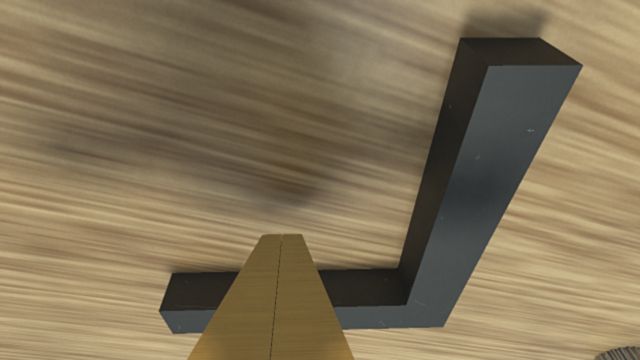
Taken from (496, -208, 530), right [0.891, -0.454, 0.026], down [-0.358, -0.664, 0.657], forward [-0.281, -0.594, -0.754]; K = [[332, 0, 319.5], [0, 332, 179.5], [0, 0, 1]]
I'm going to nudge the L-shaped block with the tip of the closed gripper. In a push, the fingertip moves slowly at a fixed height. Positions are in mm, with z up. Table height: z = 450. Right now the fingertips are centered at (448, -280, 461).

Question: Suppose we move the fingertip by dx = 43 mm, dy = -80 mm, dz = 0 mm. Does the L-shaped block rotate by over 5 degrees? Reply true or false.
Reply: false

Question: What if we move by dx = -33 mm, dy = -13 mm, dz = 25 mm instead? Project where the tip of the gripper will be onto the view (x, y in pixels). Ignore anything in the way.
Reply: (211, 355)
